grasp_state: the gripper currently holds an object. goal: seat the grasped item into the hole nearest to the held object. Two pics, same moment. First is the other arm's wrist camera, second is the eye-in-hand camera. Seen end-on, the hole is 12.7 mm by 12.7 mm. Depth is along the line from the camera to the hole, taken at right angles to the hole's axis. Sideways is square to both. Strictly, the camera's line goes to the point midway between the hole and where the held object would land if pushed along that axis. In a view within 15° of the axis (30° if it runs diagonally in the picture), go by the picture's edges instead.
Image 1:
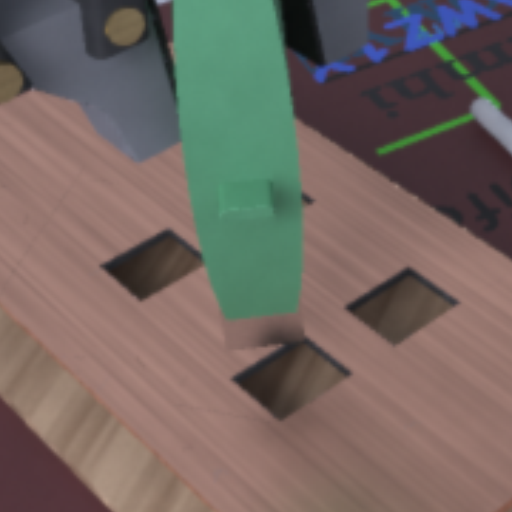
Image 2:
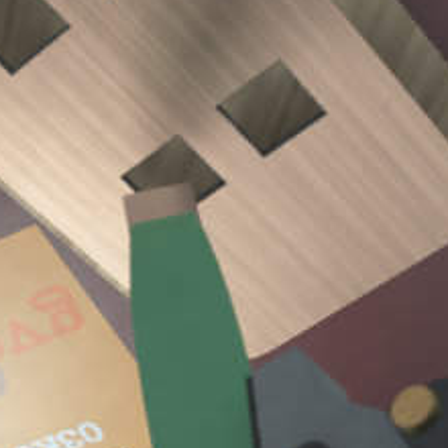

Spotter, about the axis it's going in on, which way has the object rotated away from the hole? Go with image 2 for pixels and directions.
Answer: Clockwise
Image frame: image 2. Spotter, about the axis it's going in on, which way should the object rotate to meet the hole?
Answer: Counterclockwise
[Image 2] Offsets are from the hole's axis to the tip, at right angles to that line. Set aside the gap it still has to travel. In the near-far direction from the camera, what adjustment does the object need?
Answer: Move it farther from the camera.
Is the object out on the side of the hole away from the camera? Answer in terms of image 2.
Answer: No
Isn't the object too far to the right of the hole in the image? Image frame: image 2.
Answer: No
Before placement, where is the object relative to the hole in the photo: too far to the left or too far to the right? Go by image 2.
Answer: It's too far to the left.
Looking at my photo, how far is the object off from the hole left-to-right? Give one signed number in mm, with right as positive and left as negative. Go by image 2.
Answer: -2 mm
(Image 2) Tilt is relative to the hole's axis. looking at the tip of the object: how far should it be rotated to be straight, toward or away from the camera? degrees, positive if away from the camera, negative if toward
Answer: +7°
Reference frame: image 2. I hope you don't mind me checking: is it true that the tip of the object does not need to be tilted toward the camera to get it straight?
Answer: Yes
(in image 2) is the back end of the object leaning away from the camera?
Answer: yes
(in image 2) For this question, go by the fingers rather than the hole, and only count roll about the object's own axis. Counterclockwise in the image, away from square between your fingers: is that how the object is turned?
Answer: No
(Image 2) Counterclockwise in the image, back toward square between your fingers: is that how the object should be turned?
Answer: Yes
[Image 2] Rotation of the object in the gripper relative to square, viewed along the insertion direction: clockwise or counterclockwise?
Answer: Clockwise
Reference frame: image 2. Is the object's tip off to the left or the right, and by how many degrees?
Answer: The left, 7°
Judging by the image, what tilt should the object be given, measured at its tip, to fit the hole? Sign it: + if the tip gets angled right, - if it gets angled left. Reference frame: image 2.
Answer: 7°
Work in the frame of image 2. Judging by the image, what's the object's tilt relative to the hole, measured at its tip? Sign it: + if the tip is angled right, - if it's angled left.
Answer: -7°
